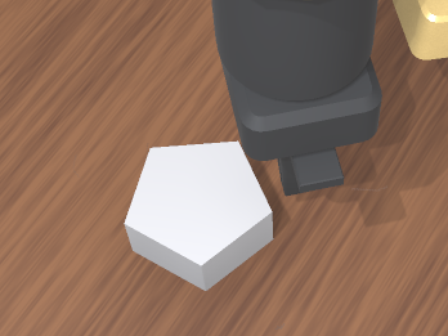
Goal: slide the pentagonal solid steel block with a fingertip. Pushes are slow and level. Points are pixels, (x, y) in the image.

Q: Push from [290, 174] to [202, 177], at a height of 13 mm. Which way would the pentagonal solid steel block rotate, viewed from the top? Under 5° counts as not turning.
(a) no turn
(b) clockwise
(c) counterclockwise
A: c
